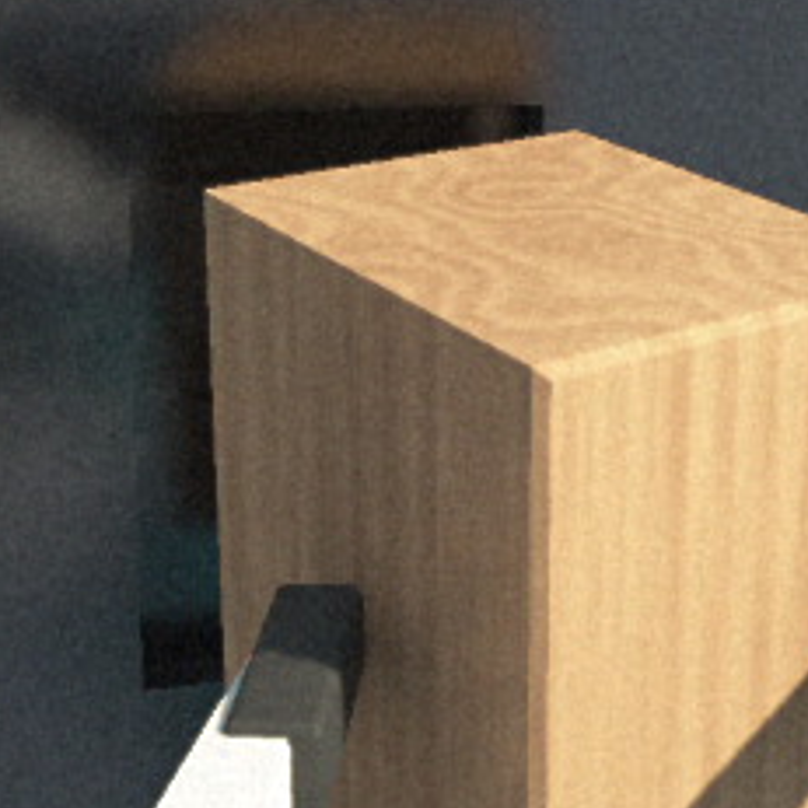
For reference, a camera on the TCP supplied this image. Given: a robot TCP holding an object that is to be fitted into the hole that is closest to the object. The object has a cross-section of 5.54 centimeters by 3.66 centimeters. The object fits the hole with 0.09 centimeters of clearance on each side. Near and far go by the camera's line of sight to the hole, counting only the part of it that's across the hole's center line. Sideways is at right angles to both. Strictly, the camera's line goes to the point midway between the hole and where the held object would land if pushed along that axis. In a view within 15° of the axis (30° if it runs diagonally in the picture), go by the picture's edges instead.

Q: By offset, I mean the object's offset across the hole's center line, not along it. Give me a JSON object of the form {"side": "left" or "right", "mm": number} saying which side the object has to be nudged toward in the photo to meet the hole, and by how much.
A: {"side": "left", "mm": 3}
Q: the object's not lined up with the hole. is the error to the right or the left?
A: to the right
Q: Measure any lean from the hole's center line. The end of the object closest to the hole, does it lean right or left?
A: It leans left.
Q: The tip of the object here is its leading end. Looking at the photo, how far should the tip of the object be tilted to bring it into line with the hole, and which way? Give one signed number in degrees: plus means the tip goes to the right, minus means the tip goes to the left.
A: 16.6°
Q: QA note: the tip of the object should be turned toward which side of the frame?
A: Right
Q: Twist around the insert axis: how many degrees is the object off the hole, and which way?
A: 1.8°, counterclockwise
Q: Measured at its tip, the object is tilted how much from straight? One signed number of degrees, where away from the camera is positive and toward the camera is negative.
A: -8.6°
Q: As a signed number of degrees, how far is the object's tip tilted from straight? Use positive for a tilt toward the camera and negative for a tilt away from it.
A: +8.6°
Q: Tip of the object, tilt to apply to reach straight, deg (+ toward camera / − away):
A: -8.6°
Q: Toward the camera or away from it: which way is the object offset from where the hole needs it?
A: Away
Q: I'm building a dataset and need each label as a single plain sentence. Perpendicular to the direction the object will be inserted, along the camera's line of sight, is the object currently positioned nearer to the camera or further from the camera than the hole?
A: It is positioned further from the camera.
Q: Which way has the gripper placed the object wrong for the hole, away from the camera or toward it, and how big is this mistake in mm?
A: Away from the camera, 1 mm.
